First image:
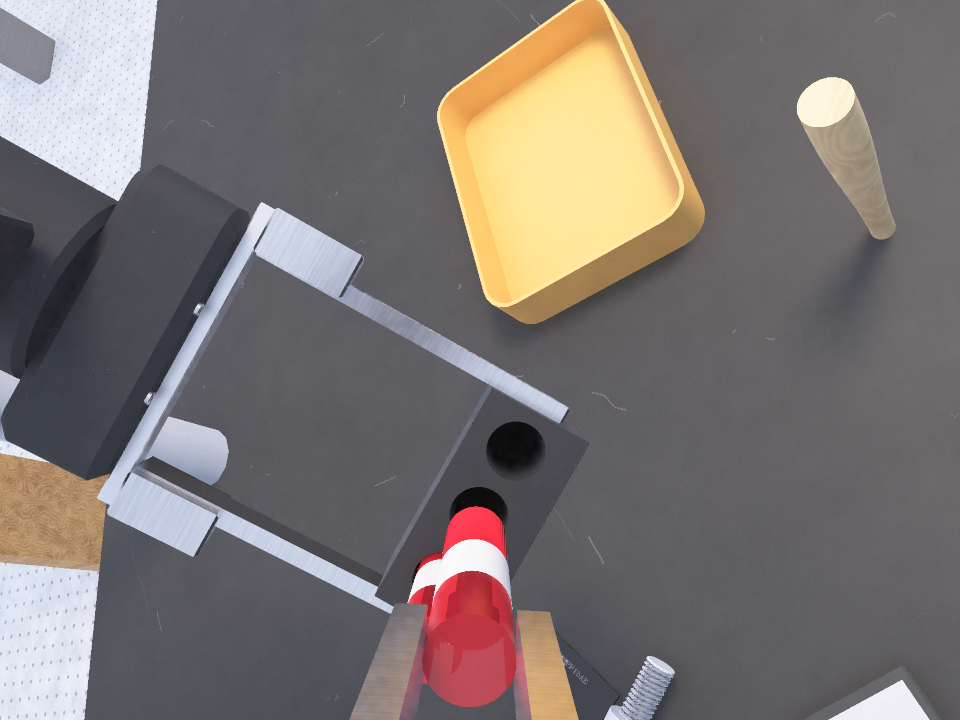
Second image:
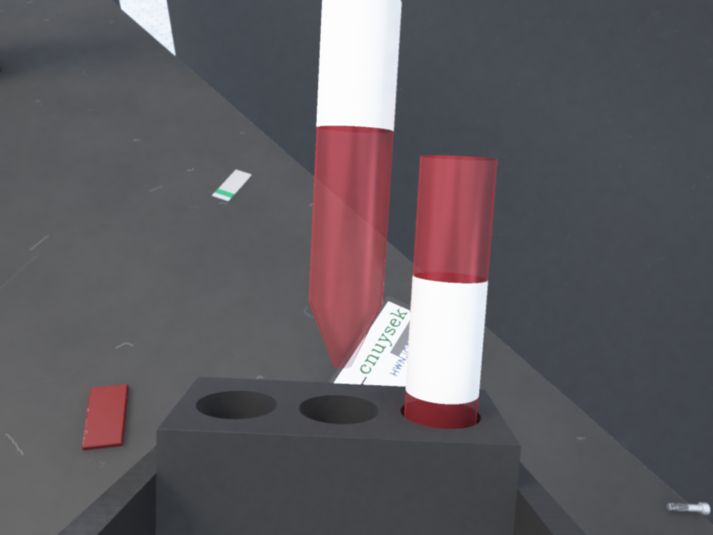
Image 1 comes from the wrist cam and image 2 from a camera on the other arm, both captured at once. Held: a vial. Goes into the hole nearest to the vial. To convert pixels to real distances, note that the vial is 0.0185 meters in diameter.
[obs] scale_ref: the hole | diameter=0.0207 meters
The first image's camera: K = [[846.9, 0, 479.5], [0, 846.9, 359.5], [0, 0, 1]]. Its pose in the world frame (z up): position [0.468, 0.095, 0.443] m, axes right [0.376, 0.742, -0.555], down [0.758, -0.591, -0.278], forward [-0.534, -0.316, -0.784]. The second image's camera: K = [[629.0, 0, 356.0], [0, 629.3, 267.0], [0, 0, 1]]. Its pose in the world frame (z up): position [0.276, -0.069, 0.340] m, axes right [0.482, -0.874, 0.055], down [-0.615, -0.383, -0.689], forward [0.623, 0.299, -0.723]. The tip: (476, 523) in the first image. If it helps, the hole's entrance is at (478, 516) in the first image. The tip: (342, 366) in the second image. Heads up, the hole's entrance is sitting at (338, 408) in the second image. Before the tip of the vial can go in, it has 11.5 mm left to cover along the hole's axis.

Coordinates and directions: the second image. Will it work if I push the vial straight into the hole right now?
Yes. It's lined up and straight, so push it straight in.

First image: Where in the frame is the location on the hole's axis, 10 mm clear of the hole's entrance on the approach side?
(478, 522)

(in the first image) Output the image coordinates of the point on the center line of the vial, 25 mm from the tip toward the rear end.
(475, 542)

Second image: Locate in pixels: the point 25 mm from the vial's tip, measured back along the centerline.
(347, 268)

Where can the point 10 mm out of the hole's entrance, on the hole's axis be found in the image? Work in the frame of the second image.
(340, 371)

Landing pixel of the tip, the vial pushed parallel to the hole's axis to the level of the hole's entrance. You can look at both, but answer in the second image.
(340, 409)

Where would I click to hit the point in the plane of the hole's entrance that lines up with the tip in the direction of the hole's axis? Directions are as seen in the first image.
(477, 516)

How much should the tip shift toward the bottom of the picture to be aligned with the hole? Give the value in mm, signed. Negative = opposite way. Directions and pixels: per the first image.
0

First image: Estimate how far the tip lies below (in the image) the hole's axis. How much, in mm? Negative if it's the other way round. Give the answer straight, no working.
0
